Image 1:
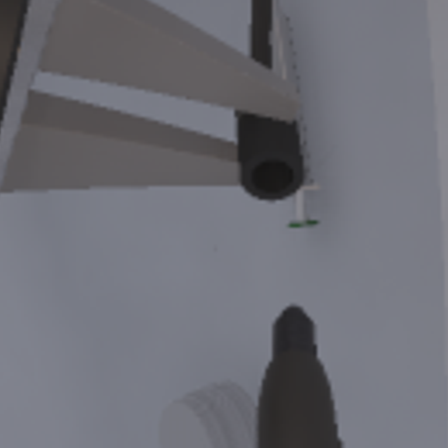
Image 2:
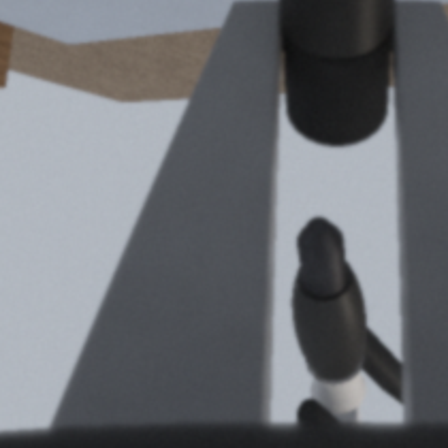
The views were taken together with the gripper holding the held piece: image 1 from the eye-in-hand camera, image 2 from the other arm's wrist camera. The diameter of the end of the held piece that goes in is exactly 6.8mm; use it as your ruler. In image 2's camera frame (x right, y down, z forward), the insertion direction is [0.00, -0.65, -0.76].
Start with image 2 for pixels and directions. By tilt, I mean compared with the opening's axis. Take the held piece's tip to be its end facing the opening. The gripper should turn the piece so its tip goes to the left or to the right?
So the tip goes to the right.
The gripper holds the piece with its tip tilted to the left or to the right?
The tip is tilted to the left.
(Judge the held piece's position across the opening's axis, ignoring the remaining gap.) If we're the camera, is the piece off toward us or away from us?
away from us
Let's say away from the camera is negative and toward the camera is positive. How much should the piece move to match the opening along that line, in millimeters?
+3 mm
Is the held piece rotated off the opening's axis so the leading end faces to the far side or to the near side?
far side
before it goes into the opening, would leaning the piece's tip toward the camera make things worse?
no
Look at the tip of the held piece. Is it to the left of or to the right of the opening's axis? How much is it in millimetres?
left, 3 mm
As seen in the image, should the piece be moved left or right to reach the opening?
Right
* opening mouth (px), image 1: [272, 176]
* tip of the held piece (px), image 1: [293, 312]
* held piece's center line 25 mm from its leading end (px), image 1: [296, 429]
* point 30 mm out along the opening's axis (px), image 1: [284, 296]
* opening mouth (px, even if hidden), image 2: [337, 105]
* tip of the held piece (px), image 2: [318, 225]
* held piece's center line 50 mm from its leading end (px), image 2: [338, 389]
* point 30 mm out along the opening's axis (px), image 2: [337, 240]
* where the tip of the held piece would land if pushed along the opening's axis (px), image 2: [314, 87]
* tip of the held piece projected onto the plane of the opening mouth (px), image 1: [280, 190]
